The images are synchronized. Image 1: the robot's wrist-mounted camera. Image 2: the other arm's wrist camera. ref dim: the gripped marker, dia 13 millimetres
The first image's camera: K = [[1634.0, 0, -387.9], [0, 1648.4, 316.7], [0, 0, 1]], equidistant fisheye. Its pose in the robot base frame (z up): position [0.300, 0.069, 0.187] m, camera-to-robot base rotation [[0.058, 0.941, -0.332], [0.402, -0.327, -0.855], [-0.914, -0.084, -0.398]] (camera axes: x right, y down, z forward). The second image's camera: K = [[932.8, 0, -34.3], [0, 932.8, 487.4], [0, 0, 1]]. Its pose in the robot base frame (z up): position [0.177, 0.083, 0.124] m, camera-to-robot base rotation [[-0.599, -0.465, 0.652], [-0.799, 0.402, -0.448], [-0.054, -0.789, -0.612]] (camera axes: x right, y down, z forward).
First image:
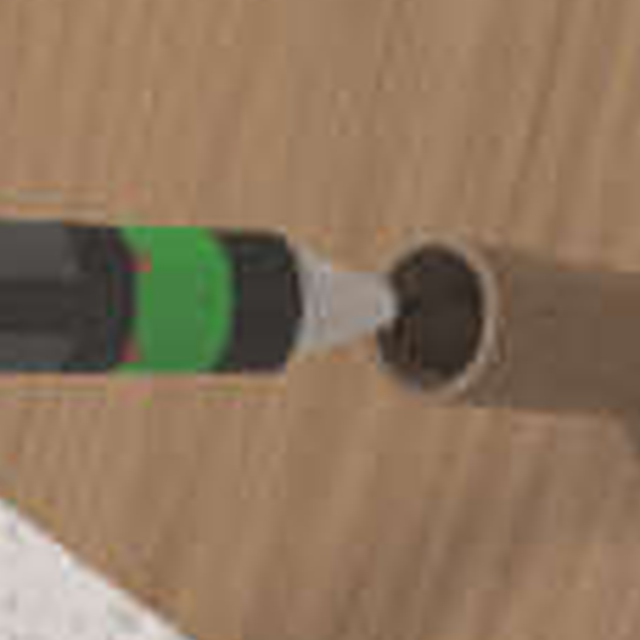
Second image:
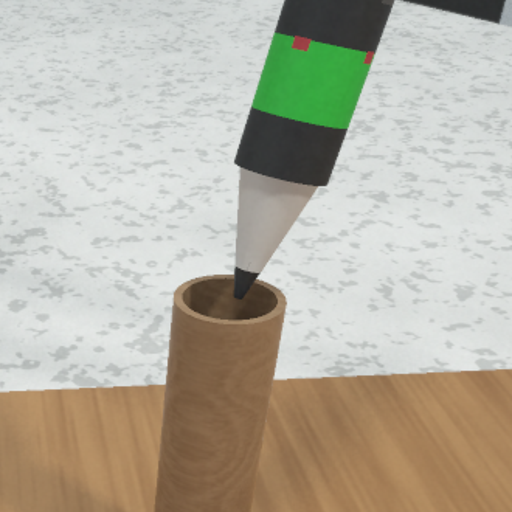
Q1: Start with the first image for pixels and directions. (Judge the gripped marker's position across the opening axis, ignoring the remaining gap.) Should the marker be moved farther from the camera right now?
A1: No
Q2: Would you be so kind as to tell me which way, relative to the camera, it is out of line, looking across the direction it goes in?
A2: Away from the camera
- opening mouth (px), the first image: [430, 317]
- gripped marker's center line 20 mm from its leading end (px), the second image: [285, 158]
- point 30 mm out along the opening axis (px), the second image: [257, 84]
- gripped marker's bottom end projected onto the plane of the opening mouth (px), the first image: [423, 307]
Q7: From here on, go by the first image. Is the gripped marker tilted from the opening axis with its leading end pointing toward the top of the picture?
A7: yes
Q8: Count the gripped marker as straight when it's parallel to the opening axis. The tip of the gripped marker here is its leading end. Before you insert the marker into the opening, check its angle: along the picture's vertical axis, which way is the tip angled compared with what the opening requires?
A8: Up
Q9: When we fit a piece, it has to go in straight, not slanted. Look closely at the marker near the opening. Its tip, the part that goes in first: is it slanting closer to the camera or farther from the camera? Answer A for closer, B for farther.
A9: A
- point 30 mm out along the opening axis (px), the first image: [214, 286]
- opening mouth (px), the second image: [229, 298]
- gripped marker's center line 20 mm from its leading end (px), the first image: [247, 302]
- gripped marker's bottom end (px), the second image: [238, 297]
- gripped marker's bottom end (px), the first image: [421, 306]
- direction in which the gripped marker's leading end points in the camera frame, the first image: [0.99, 0.02, 0.14]
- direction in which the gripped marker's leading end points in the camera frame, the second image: [-0.18, 0.86, 0.49]
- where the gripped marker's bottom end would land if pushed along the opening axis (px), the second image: [237, 299]
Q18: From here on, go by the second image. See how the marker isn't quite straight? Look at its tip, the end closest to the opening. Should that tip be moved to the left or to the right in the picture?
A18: Right
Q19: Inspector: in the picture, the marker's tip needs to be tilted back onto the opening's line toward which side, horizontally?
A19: Right
